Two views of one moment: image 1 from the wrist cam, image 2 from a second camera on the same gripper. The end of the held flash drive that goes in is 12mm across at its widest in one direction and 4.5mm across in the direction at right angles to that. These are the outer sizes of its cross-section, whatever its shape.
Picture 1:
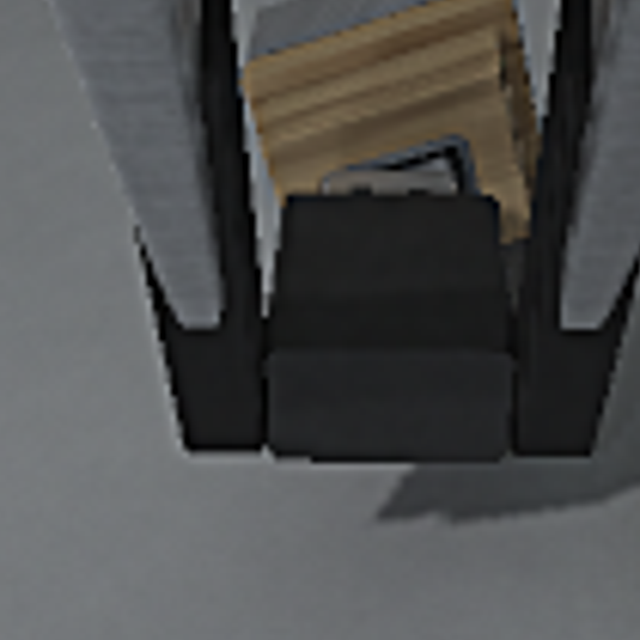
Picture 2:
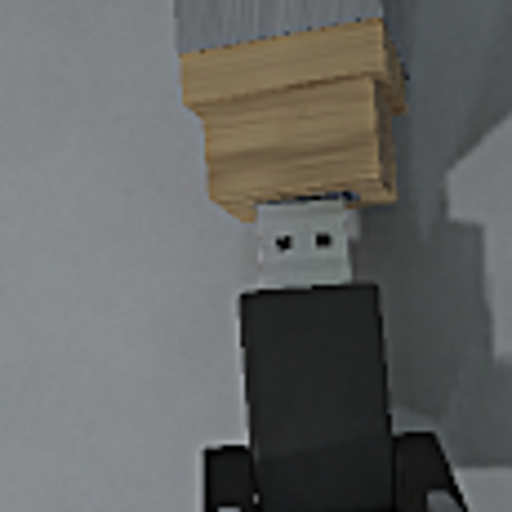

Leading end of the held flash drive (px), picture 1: (389, 193)
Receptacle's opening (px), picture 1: (399, 191)
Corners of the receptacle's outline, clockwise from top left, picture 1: (328, 183), (458, 143), (471, 198), (343, 236)
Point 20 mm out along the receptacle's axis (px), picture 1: (399, 278)
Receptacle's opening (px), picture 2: (306, 202)
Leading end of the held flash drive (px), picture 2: (299, 204)
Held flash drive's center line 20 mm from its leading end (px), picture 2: (311, 350)
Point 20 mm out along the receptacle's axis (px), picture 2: (317, 348)
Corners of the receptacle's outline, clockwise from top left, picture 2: (256, 204), (348, 191), (355, 199), (266, 212)
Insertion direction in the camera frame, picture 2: [-0.07, -1.00, 0.07]
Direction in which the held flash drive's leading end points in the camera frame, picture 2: [-0.08, -0.99, 0.06]
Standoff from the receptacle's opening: 0 mm
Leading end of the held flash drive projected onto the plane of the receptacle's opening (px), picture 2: (299, 203)
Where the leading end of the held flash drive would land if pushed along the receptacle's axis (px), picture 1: (389, 192)
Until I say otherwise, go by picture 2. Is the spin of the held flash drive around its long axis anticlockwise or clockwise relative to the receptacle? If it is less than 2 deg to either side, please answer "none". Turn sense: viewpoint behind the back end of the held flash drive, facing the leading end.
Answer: Clockwise
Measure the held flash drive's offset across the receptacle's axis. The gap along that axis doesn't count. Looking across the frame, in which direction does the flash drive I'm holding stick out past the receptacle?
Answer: To the left.
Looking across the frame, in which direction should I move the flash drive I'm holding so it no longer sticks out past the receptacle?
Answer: To the right.
